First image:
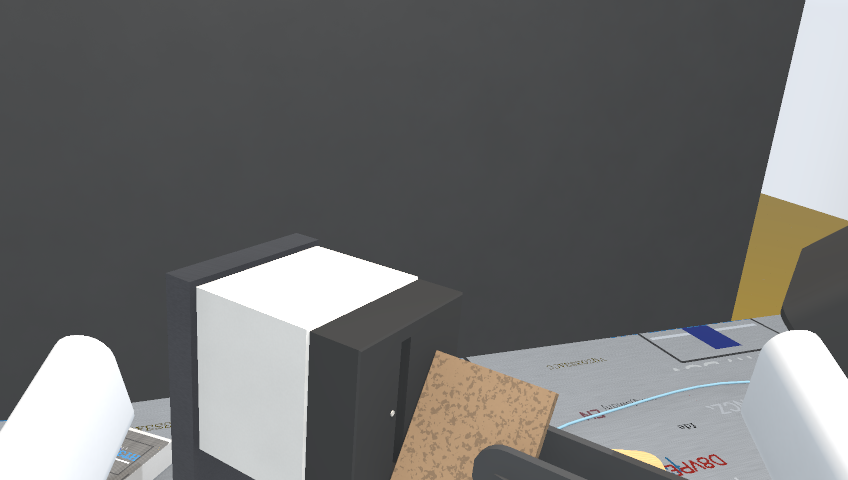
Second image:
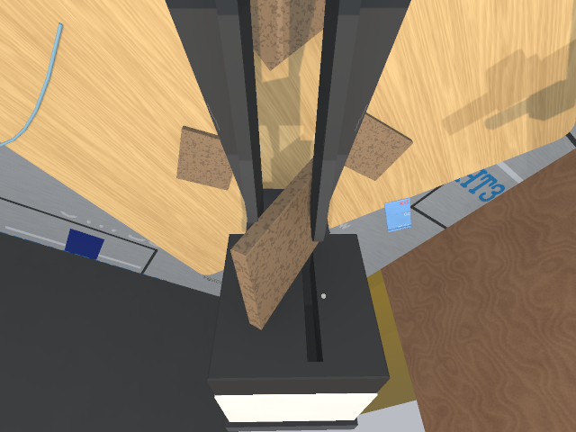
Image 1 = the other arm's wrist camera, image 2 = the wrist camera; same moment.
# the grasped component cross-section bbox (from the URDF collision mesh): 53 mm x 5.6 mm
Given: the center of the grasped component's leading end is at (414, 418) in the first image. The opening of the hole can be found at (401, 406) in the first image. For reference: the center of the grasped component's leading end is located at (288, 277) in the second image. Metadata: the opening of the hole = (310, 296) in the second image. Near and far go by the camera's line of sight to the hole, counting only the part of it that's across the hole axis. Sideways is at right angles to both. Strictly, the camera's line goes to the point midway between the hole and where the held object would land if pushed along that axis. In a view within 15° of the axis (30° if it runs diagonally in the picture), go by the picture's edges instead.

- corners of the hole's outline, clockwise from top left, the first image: (401, 342), (411, 336), (400, 465), (391, 473)
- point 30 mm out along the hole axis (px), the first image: (474, 437)
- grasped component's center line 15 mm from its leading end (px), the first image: (450, 433)
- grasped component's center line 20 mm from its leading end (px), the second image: (287, 249)
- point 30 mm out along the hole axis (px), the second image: (316, 255)
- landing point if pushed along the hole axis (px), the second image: (288, 278)
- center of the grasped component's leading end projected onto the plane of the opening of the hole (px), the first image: (413, 418)

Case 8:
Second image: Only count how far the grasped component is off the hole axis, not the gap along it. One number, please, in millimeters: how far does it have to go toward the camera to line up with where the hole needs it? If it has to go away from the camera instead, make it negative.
+8 mm

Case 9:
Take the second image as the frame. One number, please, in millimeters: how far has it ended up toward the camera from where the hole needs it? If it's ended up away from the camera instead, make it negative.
-8 mm

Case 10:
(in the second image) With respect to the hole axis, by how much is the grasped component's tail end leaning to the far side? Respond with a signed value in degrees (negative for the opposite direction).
1

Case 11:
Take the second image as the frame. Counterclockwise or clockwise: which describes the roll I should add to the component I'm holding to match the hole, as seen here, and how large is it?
Counterclockwise, 31°.

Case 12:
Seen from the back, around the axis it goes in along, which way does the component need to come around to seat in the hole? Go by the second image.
Counterclockwise

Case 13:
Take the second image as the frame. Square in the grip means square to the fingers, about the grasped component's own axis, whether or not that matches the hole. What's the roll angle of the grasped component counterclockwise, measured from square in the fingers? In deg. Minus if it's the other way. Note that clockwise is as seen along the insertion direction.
-30

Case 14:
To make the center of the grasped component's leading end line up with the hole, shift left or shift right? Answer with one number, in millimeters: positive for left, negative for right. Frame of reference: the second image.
-10

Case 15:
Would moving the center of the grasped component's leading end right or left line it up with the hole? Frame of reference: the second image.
right

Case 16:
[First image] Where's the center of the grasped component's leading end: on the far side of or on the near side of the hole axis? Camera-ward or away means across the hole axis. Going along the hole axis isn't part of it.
far side

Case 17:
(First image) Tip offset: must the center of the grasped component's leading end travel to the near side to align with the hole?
yes

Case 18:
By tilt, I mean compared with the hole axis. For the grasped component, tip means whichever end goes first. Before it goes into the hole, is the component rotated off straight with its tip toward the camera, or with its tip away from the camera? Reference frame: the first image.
It's rotated with its tip toward the camera.

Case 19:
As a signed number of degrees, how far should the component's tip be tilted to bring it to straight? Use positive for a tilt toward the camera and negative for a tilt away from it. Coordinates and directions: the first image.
-3°

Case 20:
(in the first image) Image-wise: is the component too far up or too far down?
Too far down
